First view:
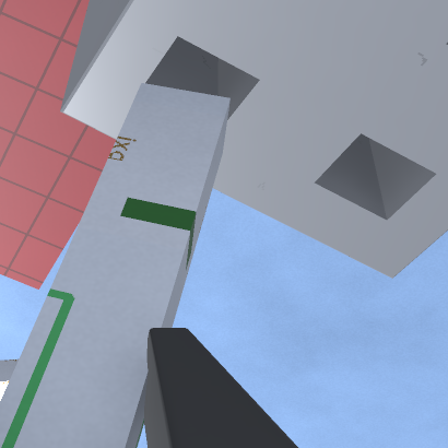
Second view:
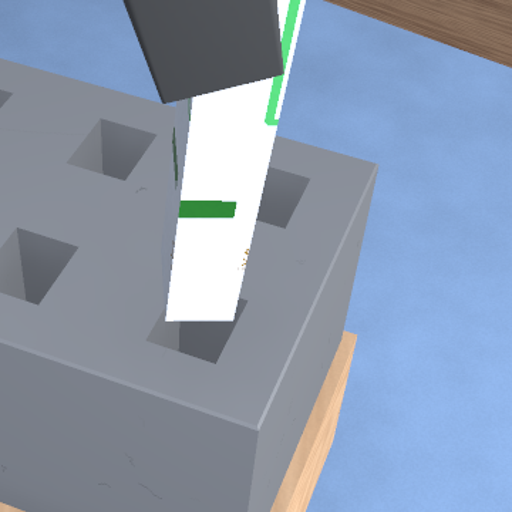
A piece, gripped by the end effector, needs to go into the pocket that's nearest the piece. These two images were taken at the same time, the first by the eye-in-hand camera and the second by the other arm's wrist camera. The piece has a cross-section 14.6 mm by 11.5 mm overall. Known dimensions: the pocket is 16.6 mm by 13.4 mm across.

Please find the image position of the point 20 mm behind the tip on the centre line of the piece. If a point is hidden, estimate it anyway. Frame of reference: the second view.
(207, 213)

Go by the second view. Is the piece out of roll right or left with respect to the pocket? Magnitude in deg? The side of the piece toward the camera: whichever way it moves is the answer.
27° right

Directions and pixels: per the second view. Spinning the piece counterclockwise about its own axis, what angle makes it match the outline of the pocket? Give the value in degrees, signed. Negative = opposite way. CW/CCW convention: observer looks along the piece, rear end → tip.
-27

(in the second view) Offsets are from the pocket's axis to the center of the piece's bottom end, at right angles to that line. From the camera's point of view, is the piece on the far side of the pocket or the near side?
The near side

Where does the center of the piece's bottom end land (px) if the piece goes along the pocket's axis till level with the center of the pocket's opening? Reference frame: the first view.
(185, 80)

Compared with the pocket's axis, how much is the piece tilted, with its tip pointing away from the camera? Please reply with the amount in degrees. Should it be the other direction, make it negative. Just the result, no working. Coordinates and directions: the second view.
9

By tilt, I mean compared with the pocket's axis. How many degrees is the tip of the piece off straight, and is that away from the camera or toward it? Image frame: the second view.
9°, away from the camera

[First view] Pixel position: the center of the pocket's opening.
(198, 86)

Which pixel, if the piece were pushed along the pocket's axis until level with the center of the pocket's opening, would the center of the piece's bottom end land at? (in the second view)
(193, 330)

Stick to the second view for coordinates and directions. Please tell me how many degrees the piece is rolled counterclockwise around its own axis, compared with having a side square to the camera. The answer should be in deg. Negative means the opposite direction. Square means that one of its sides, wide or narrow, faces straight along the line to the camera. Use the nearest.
12

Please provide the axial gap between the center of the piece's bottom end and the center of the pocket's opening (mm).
11

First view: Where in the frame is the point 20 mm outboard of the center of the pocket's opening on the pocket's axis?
(195, 153)

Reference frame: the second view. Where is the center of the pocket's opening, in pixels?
(197, 320)

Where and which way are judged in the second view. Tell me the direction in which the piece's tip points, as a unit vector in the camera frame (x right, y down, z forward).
[-0.10, 0.52, 0.85]

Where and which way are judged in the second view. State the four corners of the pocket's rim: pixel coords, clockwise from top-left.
(181, 279), (248, 300), (215, 364), (145, 340)

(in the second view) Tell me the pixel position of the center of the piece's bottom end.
(196, 286)

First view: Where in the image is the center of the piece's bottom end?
(183, 117)

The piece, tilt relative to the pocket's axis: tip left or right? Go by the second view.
Left

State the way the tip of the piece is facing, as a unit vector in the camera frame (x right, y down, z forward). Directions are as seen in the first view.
[0.32, -0.62, 0.72]

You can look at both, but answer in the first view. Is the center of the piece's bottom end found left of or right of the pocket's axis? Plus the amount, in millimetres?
2 mm left

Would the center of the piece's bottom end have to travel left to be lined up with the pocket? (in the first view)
No
